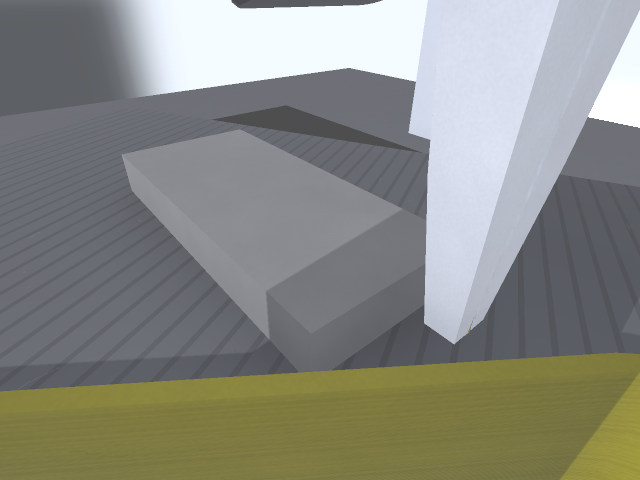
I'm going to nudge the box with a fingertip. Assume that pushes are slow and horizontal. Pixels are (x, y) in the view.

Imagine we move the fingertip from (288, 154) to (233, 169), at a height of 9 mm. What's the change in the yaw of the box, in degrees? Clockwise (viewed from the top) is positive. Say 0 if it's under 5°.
-15
